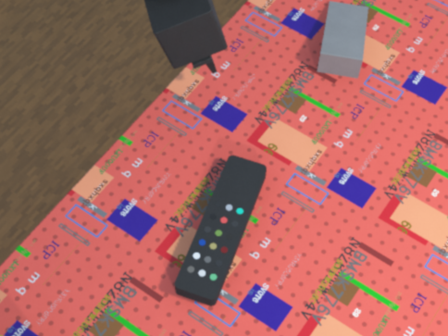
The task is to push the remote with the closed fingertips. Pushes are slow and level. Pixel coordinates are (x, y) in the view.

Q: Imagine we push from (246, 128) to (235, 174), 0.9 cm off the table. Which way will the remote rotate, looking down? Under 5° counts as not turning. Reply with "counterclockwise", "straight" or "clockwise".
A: straight
